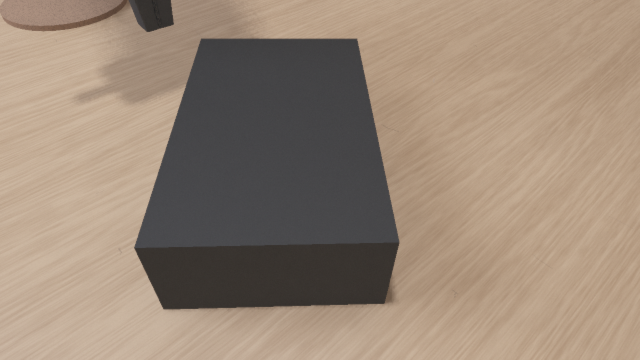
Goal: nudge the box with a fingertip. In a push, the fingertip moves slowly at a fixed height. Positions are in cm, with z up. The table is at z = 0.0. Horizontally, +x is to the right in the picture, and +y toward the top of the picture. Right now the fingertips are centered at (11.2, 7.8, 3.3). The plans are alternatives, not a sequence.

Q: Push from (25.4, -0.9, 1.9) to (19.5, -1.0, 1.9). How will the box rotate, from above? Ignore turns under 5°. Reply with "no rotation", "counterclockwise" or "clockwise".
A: no rotation

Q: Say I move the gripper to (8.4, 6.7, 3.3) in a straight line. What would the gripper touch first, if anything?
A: Nothing

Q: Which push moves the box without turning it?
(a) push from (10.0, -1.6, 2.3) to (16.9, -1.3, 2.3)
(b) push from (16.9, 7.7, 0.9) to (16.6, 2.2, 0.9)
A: (a)

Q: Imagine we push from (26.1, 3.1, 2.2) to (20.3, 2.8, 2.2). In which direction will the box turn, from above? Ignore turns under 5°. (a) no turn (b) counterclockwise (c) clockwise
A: b

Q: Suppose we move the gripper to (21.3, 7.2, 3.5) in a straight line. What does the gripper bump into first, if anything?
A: Nothing

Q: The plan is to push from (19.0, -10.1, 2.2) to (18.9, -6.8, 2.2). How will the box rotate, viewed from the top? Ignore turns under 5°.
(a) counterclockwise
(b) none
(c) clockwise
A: b
